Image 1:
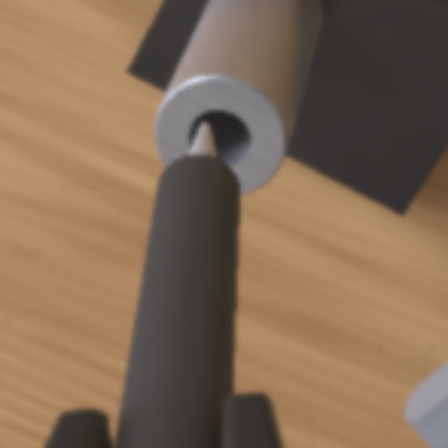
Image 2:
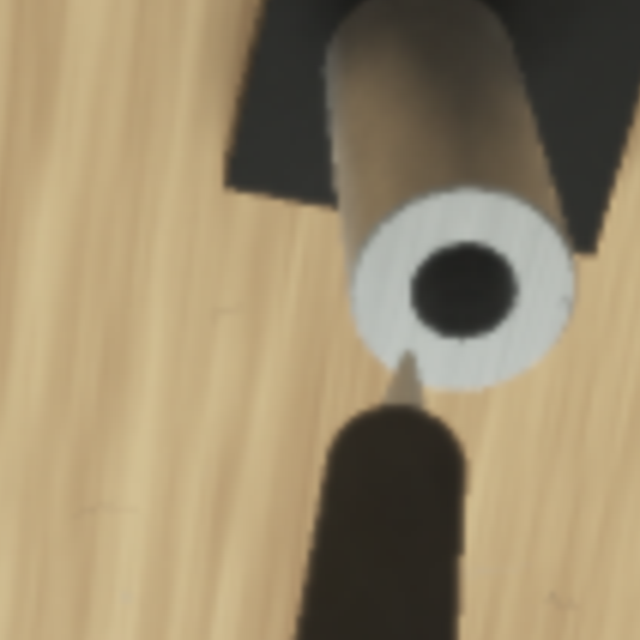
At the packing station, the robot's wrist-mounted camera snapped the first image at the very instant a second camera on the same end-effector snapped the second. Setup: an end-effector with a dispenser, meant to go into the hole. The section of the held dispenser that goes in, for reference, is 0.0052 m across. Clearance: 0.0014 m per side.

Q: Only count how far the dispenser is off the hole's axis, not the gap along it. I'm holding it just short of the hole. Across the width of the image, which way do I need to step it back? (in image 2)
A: To the right.
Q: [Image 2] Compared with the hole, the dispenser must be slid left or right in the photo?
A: Right
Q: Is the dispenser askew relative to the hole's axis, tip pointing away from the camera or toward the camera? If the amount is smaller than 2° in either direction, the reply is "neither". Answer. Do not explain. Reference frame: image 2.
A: Away
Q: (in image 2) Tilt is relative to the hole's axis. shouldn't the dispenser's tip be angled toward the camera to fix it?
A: yes
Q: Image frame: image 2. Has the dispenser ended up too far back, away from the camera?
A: Yes
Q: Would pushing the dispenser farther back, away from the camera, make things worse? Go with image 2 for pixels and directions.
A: Yes
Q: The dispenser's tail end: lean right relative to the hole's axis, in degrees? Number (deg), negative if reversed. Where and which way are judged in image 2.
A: -5
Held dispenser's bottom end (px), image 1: (205, 127)
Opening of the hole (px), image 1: (219, 138)
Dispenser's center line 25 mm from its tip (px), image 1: (196, 212)
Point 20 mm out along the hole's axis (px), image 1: (191, 215)
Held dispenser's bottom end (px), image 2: (408, 357)
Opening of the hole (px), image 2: (464, 291)
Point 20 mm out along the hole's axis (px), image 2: (491, 424)
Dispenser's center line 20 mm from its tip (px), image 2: (395, 472)
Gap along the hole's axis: 7.1 mm
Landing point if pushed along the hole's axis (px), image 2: (402, 312)
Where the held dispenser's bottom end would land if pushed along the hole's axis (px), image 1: (215, 103)
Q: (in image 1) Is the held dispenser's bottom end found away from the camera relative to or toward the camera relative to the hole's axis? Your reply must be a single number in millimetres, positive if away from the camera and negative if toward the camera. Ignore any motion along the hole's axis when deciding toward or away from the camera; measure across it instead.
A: -4.4
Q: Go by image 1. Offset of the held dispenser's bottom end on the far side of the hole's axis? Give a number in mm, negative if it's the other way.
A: -4.4
